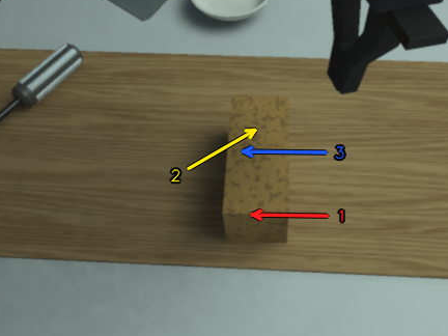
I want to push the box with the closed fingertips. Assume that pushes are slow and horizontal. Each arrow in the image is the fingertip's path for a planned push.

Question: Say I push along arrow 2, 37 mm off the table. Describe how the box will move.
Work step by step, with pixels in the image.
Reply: The push goes from [188, 168] to [255, 130].
In the image, it goes mostly right.
The center of mass is at [258, 167]. Projected to the push's height, it's at [258, 155].
The push's line passes above the center of mass.
Pushing right, above the center of mass, turns it clockwise.
Answer: It slides, and turns clockwise by about 25° (seen from above).
